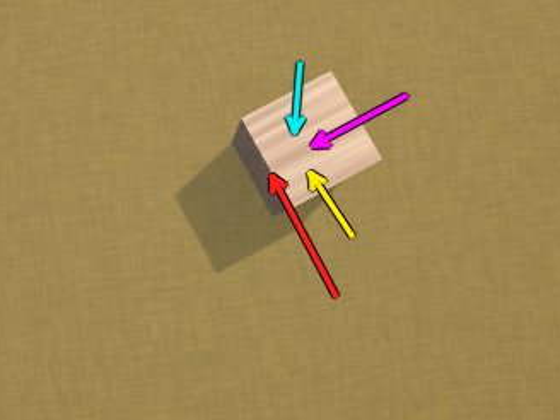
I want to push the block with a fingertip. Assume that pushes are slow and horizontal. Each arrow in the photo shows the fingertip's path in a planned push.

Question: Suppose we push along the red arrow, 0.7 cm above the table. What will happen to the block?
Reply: It slides, and turns clockwise by about 25° (seen from above).
